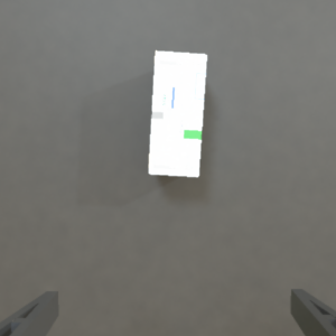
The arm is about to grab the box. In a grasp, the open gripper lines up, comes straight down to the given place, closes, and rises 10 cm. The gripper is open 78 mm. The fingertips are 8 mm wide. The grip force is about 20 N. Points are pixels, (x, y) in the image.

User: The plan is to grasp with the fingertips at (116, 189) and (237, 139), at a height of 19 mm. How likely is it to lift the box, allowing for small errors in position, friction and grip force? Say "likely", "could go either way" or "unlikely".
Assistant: could go either way
